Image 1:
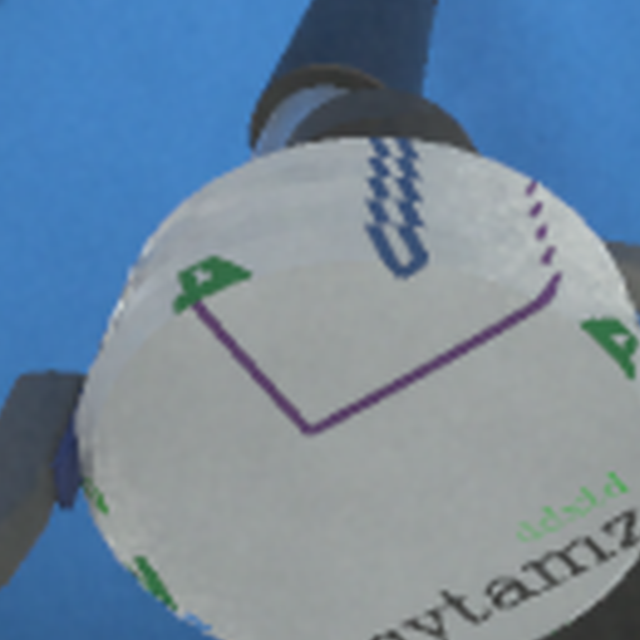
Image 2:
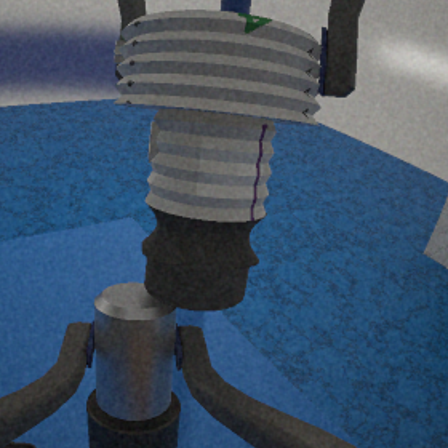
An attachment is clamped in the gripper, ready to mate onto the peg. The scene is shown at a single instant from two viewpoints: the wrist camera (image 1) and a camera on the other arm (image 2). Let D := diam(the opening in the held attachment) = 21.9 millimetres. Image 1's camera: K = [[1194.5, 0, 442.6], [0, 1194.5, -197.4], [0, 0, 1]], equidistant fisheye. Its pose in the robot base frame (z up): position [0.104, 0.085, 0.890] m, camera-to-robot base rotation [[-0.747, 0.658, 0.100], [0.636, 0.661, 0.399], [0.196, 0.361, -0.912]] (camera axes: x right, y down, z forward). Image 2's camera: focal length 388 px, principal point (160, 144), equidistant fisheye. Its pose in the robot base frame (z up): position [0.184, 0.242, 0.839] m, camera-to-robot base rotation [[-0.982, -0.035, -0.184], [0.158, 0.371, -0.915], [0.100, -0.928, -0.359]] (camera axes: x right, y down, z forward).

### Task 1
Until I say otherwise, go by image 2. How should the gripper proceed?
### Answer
Swing the attachment's rear end 4° left and 2° away from the camera, pivoting on its leading end. Shift the attachment 14.9 mm left and 3.3 mm towards the camera. Then slide it straight on.
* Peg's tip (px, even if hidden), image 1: (296, 243)
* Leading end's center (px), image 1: (379, 181)
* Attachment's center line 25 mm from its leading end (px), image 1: (377, 275)
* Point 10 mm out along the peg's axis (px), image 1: (284, 279)
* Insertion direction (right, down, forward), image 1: [0.04, -0.11, 0.99]
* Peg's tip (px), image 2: (135, 294)
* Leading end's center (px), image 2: (194, 288)
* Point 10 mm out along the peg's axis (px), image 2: (136, 257)
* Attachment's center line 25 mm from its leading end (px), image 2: (206, 195)
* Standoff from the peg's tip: 1.1 mm
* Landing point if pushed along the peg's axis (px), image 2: (194, 292)
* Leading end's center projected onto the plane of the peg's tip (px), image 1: (380, 178)
